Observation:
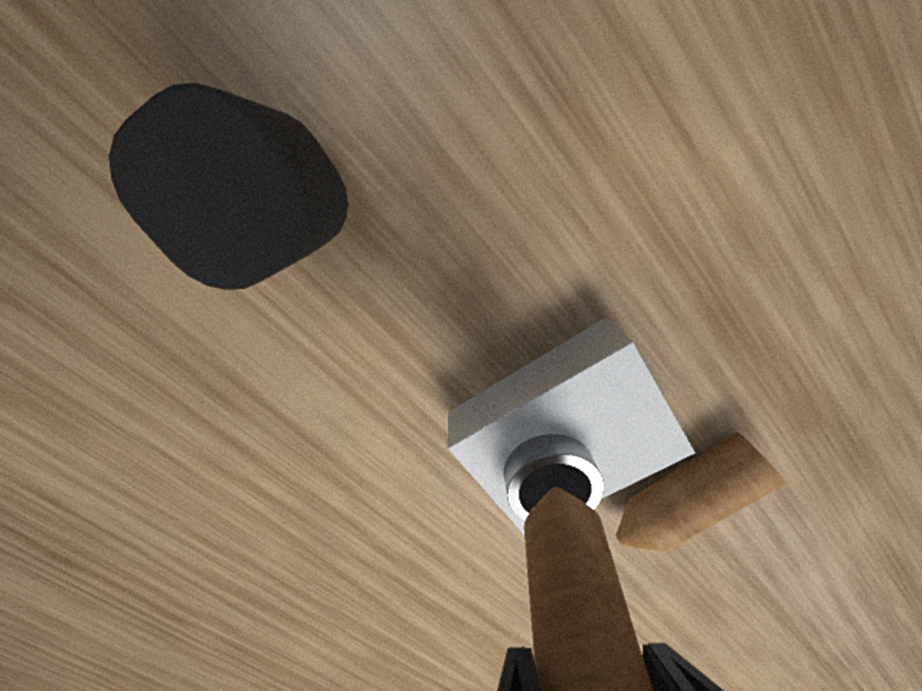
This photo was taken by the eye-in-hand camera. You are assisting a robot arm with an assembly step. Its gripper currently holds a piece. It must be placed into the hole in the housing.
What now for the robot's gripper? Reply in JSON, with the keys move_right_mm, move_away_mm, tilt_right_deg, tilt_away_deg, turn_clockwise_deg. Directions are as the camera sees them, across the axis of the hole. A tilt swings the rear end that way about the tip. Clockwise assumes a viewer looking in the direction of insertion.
{"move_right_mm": -0.2, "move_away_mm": 0.1, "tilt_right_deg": 5, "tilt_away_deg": 1, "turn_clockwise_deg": 0}
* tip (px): (556, 493)
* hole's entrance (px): (555, 492)
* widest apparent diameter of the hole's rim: 75 px
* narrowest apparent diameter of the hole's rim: 55 px
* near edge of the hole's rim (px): (546, 465)
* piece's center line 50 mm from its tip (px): (580, 622)
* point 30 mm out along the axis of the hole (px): (576, 559)
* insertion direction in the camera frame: [-0.01, -0.40, 0.92]
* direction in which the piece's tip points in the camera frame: [0.08, -0.40, 0.91]

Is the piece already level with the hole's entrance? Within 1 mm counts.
yes
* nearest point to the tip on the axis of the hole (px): (555, 493)
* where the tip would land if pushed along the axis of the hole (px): (555, 492)
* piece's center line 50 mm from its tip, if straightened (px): (597, 623)
